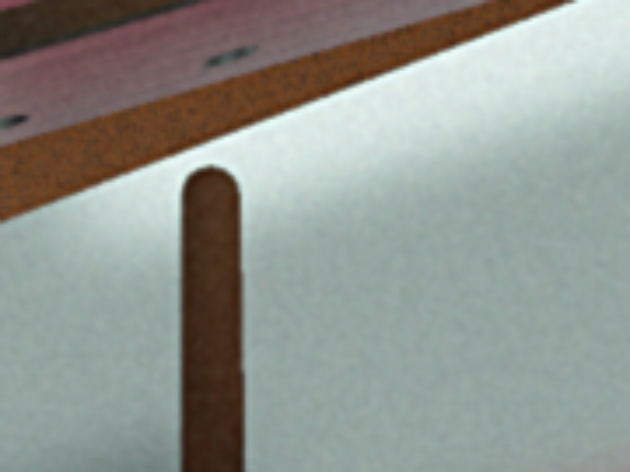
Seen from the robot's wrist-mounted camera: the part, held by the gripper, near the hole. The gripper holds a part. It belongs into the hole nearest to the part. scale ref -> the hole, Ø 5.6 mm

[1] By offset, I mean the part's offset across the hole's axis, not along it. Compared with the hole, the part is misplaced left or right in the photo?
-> Left
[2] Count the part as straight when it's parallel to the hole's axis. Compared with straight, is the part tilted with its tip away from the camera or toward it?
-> It's tilted with its tip away from the camera.
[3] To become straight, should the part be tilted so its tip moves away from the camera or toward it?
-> It should be tilted so its tip moves toward the camera.
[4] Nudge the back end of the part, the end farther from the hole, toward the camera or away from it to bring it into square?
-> Away from it
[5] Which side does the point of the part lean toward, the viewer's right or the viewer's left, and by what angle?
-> The viewer's right, 15°
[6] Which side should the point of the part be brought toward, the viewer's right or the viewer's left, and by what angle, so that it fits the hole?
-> The viewer's left, 15°
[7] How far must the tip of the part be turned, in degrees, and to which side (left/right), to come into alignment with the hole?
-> 15 degrees, left
